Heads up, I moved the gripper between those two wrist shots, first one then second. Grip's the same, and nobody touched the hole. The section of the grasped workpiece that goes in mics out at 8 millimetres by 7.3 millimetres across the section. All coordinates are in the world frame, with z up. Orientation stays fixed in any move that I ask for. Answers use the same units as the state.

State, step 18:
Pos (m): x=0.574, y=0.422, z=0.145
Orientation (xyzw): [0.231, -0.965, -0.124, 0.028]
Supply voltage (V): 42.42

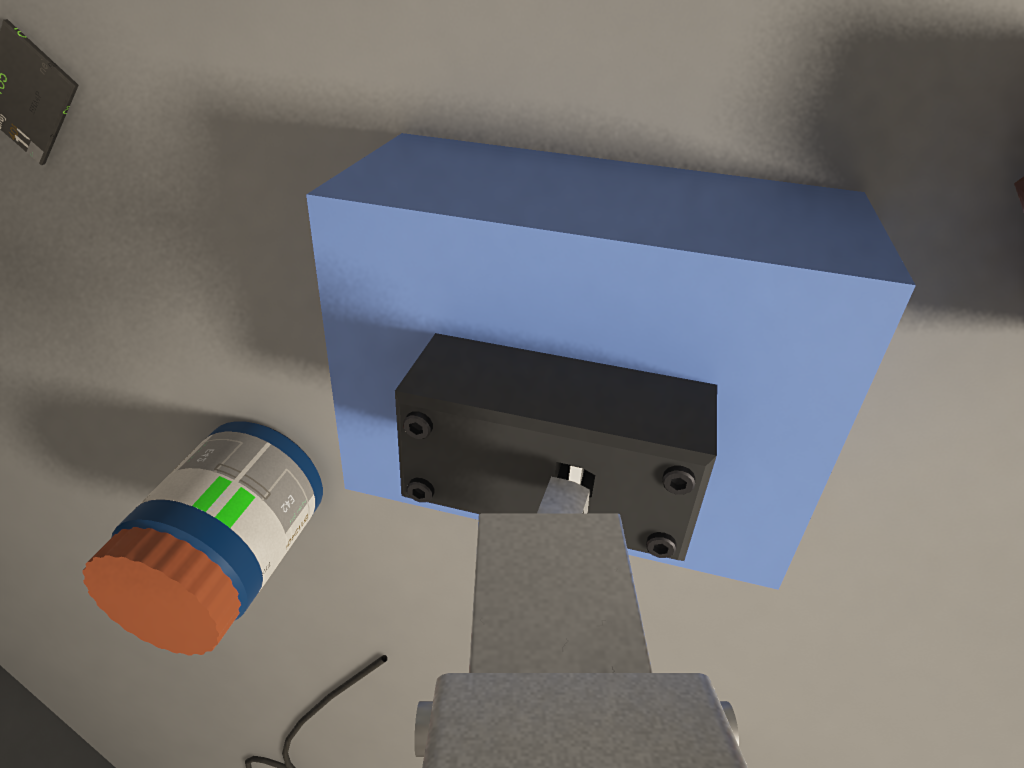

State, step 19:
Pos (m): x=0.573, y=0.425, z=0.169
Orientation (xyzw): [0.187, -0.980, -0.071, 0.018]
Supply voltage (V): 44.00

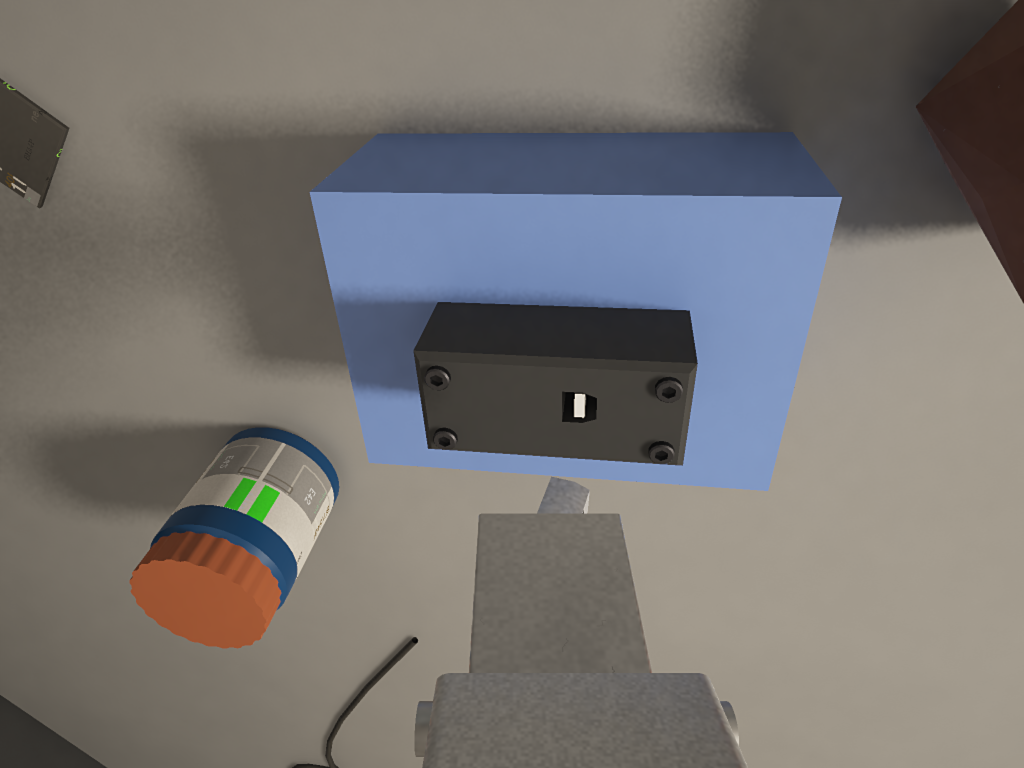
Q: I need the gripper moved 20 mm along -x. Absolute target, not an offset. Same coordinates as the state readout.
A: x=0.553, y=0.425, z=0.169
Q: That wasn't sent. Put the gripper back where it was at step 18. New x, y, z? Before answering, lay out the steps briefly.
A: Now at x=0.573, y=0.425, z=0.169
Move by x=0.001, y=-0.003, z=-0.024
x: 0.573 + 0.001 = 0.574
y: 0.425 - 0.003 = 0.422
z: 0.169 - 0.024 = 0.145
=> x=0.574, y=0.422, z=0.145
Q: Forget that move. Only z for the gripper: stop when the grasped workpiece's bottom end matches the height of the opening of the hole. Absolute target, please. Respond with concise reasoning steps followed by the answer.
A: Now at x=0.573, y=0.425, z=0.169
Move by x=0.000, y=0.000, z=-0.028
x: 0.573 + 0.000 = 0.573
y: 0.425 + 0.000 = 0.425
z: 0.169 - 0.028 = 0.141
=> x=0.573, y=0.425, z=0.141
